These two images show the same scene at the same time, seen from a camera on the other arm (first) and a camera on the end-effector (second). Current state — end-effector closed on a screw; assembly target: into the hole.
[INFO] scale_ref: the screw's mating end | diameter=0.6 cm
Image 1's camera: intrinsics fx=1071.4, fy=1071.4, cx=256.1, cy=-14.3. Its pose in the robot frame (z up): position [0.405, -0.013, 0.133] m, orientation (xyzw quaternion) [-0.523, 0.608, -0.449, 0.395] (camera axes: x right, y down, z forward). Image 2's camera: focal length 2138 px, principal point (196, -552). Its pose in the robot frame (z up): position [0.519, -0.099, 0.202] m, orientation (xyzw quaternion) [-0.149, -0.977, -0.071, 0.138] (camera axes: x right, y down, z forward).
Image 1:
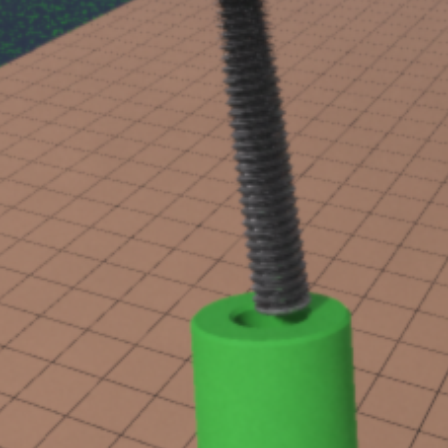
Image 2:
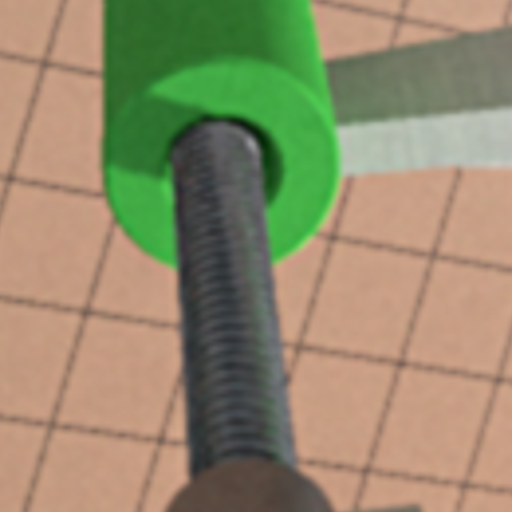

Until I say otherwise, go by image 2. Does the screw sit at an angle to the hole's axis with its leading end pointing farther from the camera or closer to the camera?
closer

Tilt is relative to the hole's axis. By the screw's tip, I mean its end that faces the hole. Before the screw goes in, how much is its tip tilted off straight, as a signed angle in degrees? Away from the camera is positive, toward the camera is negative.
-5°

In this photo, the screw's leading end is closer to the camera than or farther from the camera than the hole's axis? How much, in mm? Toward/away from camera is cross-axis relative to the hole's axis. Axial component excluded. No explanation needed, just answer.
closer, 1 mm

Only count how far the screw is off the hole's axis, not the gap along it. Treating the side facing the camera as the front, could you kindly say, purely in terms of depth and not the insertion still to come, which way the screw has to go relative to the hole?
Toward the back

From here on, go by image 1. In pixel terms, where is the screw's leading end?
(282, 306)

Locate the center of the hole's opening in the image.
(270, 313)

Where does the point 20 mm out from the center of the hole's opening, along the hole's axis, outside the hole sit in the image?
(259, 115)

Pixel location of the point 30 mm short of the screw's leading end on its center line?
(242, 10)

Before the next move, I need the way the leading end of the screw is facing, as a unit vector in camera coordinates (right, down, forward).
[0.14, 0.99, 0.02]

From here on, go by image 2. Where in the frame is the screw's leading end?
(214, 158)

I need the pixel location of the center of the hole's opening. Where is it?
(221, 170)

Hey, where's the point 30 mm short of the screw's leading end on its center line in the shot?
(244, 489)

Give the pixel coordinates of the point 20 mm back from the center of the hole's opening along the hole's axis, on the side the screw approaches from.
(238, 349)

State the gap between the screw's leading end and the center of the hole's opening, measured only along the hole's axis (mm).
1 mm

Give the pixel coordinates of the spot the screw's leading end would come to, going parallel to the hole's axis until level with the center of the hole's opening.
(214, 153)

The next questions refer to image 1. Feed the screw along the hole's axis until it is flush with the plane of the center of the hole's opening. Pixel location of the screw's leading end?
(283, 312)

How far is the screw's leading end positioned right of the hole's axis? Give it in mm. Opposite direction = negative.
1

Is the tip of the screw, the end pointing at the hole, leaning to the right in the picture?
Yes
